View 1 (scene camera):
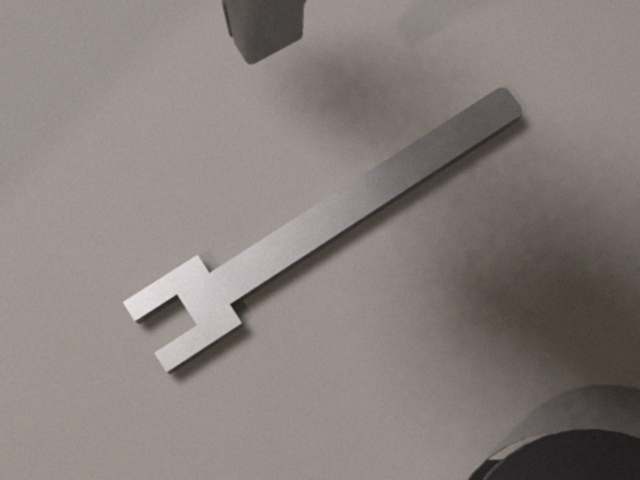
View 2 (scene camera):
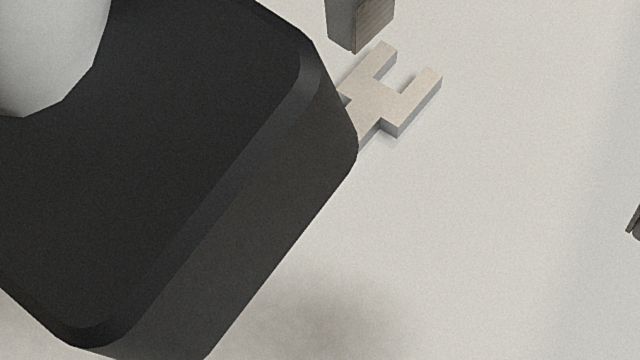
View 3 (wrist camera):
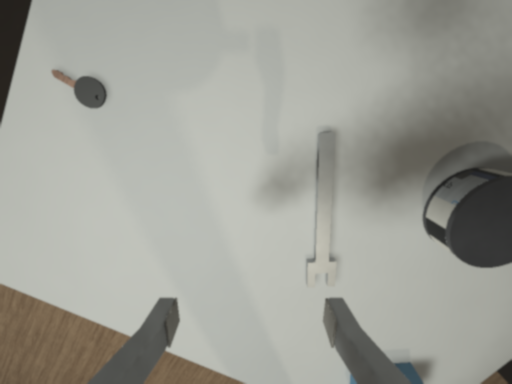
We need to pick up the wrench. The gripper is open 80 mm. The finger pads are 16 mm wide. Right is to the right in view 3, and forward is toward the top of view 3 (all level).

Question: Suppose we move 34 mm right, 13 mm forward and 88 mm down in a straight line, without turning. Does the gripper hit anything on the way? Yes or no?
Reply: No
